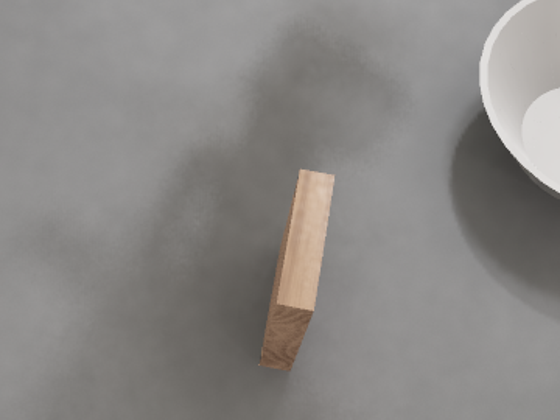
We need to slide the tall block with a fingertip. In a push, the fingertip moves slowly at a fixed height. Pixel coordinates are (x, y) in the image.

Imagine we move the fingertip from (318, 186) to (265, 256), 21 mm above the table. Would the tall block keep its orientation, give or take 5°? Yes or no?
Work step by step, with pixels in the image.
In the image, it goes mostly down.
The center of mass is at (294, 275). Projected to the push's height, it's at (290, 288).
The push's line passes left of the center of mass.
Pushing down, left of the center of mass, turns it counterclockwise.
Answer: No
